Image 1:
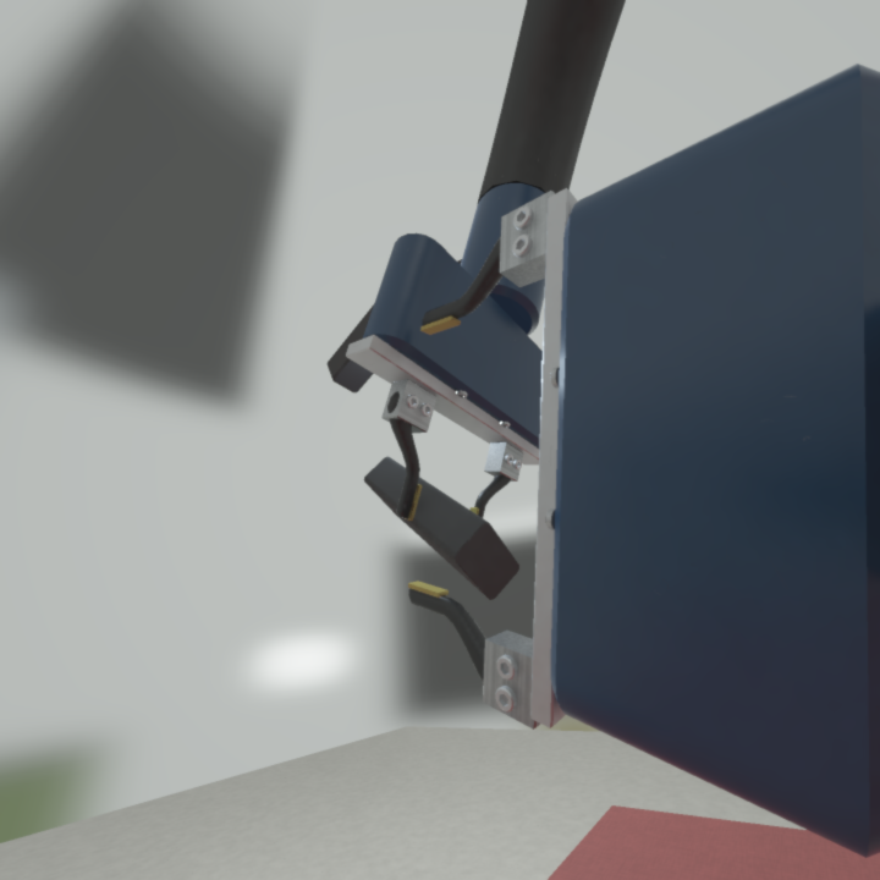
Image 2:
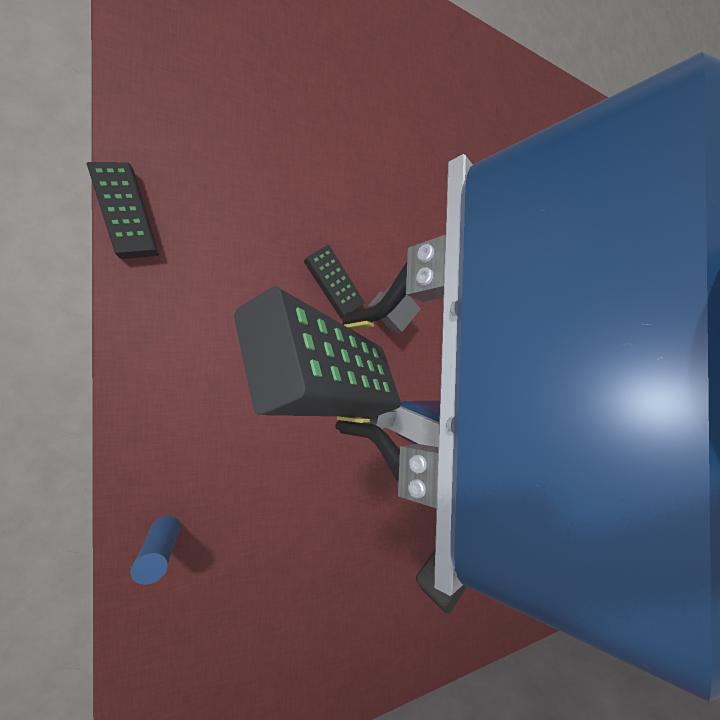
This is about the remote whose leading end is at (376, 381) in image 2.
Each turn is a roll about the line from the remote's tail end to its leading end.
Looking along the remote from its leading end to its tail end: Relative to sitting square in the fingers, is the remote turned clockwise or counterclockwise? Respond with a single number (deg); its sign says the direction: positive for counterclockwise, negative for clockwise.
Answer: -23
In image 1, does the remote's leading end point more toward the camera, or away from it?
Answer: Toward
